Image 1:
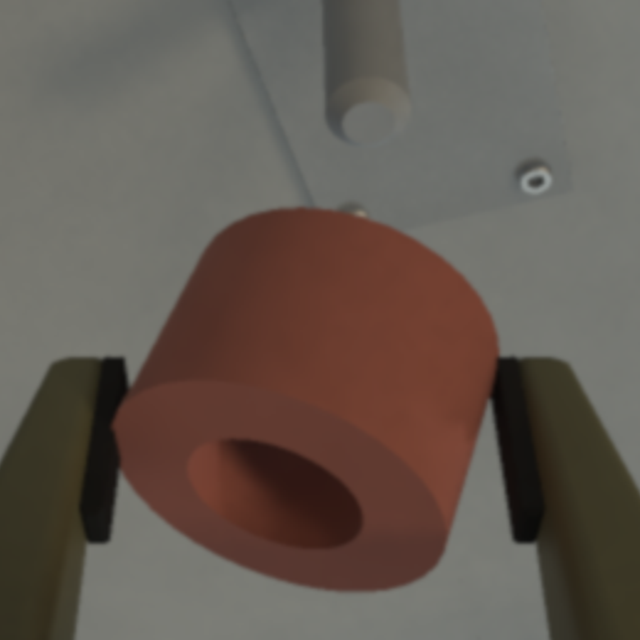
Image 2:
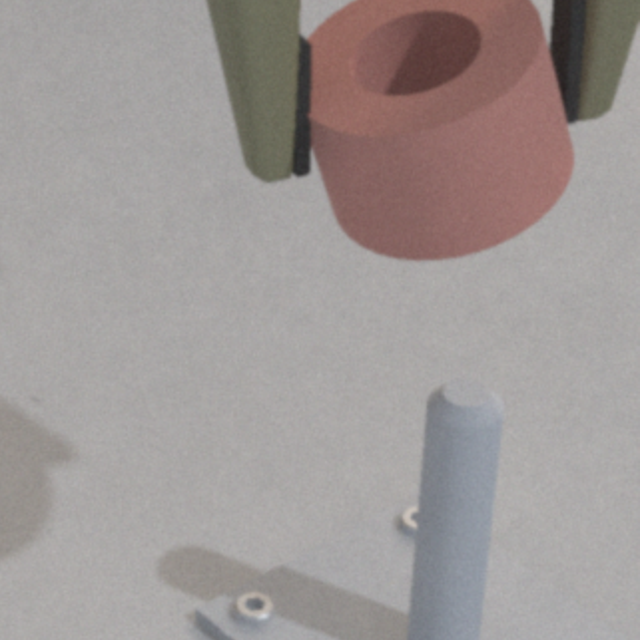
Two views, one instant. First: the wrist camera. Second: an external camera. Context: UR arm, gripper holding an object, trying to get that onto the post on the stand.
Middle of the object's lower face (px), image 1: [343, 325]
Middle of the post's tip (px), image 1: [368, 123]
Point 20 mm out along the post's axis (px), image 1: [377, 259]
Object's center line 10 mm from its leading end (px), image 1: [308, 413]
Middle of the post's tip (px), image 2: [466, 392]
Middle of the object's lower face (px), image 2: [451, 178]
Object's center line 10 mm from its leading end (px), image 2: [432, 112]
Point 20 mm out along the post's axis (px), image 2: [480, 253]
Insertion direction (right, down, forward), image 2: [0.03, 0.83, 0.56]
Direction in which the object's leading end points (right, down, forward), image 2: [0.33, 0.71, 0.62]
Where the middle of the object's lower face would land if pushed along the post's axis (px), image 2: [433, 390]
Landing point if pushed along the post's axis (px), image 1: [335, 109]
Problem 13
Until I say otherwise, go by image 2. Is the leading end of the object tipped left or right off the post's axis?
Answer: Right
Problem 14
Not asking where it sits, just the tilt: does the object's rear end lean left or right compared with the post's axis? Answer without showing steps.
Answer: Left
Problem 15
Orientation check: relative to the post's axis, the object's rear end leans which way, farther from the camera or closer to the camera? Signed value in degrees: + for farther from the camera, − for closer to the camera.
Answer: -10
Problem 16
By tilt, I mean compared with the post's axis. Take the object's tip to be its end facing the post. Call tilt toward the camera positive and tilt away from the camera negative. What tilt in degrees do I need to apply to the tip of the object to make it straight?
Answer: +10°
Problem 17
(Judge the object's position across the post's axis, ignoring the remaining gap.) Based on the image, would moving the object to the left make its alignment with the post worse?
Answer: Yes
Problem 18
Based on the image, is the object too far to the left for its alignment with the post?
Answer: Yes
